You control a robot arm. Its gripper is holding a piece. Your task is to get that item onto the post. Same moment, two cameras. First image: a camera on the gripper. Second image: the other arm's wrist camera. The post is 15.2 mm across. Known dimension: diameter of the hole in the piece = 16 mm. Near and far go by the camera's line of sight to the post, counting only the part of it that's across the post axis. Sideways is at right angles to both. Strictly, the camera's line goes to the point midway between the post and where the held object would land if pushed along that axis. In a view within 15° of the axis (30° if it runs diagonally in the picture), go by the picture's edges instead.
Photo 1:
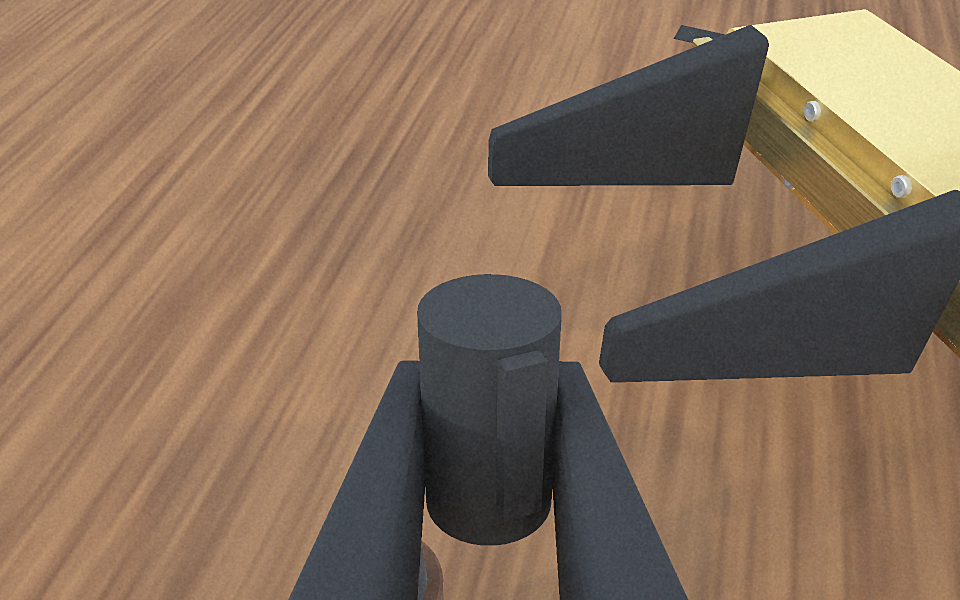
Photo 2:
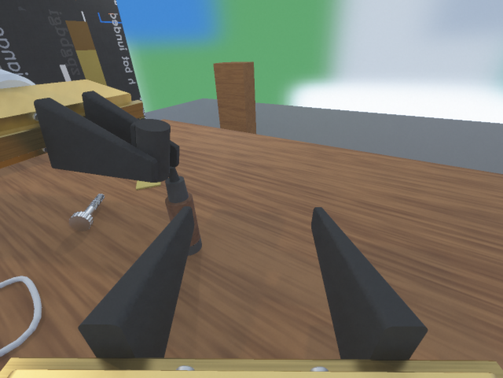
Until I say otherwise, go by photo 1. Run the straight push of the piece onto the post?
No. Tilt the piece's back end 14° toward the viewer, pivoting on its bottom. Move the piece 17.7 mm to the left and 2.1 mm away from the viewer. Then guide it straight on.
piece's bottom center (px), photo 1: (488, 499)
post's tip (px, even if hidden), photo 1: (374, 503)
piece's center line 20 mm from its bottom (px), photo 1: (489, 395)
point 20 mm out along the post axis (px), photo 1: (364, 426)
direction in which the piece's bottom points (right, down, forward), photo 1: [0.00, 0.86, 0.51]
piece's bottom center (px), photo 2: (154, 174)
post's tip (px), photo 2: (171, 167)
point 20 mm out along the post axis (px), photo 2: (165, 140)
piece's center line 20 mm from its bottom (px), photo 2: (153, 147)
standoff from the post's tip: 2.5 mm
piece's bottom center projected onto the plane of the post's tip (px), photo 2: (155, 178)
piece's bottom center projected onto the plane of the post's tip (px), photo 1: (488, 508)

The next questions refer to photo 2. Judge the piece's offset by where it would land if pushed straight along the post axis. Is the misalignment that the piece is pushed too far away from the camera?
No

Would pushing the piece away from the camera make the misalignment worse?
No

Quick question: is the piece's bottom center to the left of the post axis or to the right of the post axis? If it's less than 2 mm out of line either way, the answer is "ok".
left
